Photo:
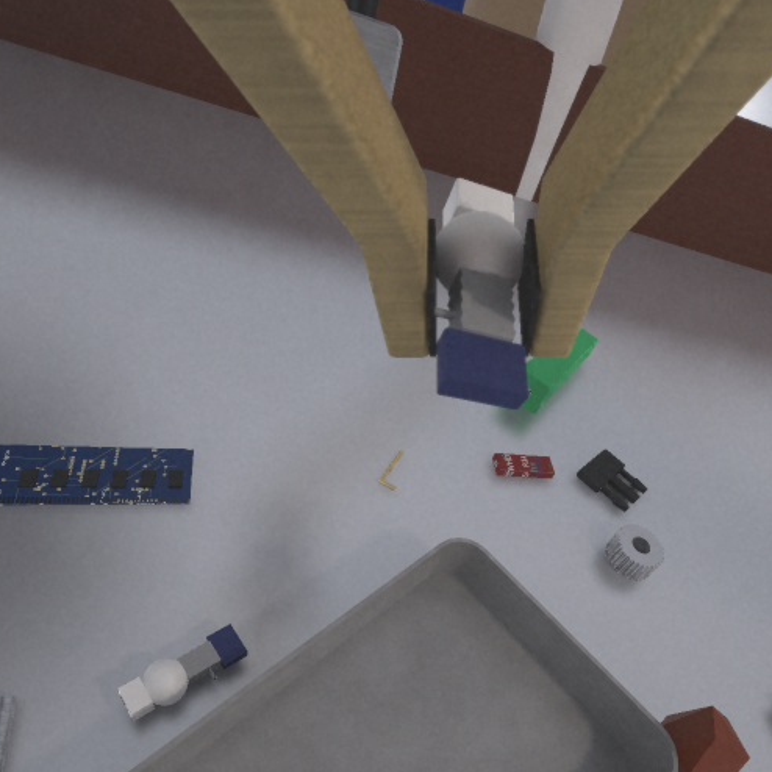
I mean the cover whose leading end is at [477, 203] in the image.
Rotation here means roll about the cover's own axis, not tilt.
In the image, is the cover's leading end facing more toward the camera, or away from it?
Away
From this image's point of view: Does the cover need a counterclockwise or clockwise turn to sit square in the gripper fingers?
Counterclockwise
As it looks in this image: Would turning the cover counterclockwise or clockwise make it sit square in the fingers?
Counterclockwise
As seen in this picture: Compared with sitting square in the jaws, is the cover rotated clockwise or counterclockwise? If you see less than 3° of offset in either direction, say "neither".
Clockwise
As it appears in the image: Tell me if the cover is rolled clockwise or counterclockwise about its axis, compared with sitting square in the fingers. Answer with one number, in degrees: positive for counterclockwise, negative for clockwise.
-19.9
